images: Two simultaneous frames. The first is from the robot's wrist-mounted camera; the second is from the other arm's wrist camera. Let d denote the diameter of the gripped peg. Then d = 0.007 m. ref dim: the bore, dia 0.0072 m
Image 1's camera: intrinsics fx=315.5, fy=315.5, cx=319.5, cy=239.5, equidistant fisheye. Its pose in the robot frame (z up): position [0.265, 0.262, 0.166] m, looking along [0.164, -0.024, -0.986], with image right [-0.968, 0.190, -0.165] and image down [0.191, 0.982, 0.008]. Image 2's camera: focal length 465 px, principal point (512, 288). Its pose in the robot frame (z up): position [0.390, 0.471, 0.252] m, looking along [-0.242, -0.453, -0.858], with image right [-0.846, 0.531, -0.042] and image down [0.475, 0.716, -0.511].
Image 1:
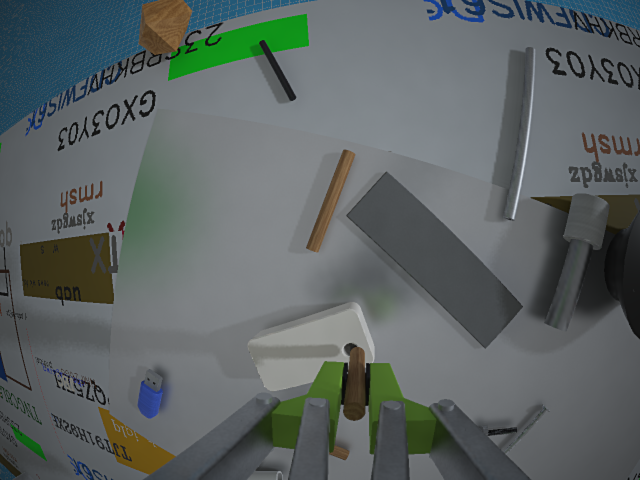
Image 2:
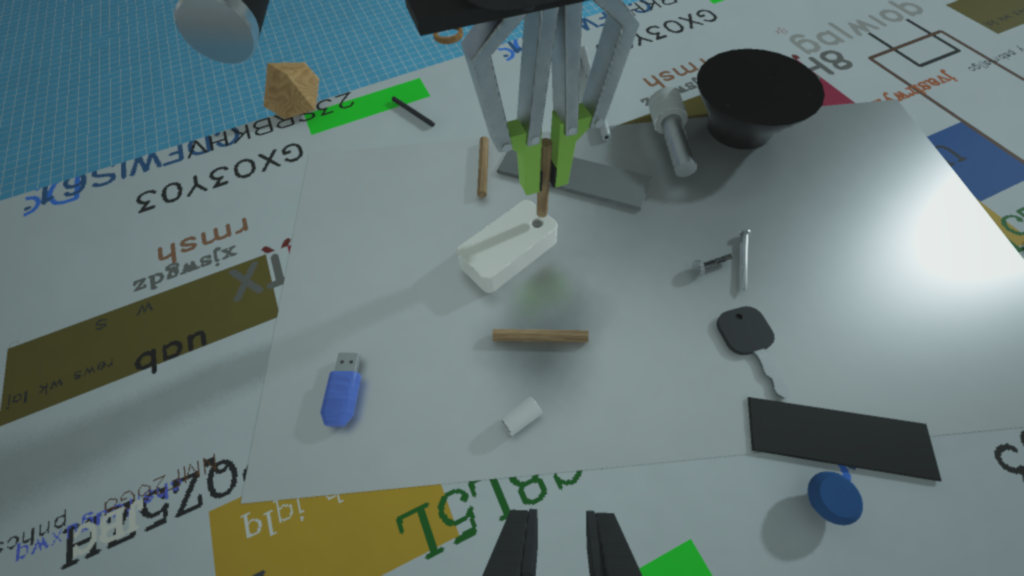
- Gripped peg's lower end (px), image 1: (357, 353)
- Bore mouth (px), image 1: (350, 350)
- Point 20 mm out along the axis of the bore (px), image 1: (347, 365)
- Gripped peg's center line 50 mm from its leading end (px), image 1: (354, 403)
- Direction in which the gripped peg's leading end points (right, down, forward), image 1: [0.13, 0.02, 0.99]
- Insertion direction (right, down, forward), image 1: [0.17, -0.01, 0.99]
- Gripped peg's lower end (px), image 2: (541, 213)
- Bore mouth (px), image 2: (536, 222)
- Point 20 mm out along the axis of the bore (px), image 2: (537, 201)
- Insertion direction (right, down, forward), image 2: [0.04, 0.51, 0.86]
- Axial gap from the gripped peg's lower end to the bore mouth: 7 mm
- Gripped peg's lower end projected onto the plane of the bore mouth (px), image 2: (541, 220)
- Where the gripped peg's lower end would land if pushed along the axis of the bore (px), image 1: (358, 349)

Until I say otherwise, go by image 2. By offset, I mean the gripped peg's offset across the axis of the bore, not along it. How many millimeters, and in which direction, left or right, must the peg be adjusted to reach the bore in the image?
3 mm, left

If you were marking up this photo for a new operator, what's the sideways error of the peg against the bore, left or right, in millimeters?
Right, 3 mm

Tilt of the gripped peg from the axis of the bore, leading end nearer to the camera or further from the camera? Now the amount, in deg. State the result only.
Nearer, 2°

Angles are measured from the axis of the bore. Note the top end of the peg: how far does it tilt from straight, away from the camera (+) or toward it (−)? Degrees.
2°

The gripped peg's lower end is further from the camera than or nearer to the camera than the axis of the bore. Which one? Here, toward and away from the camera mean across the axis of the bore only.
Further

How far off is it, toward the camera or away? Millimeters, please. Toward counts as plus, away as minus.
-2 mm
